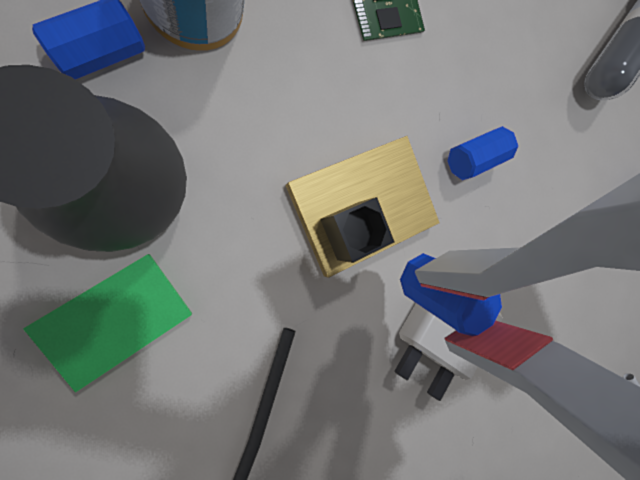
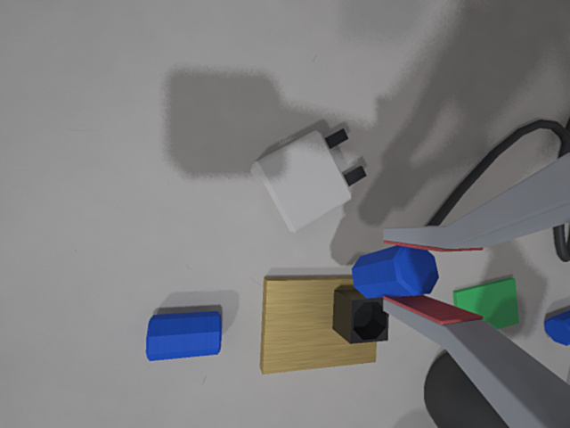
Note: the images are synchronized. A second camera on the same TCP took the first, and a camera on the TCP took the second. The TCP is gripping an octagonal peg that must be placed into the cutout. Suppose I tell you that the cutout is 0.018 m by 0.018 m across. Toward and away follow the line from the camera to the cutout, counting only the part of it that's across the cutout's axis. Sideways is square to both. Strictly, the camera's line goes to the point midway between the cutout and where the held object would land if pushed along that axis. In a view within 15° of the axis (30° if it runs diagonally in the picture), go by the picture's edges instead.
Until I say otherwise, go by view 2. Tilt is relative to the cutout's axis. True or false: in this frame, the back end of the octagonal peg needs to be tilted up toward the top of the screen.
False
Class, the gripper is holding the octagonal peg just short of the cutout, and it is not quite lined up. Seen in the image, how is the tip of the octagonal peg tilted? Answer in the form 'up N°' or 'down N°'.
down 15°
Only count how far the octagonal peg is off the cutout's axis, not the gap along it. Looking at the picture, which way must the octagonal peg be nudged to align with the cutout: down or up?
Down
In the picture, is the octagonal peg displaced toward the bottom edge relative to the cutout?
No
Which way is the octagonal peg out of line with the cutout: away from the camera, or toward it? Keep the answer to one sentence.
It is out of line toward the camera.
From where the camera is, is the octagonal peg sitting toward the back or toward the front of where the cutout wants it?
front
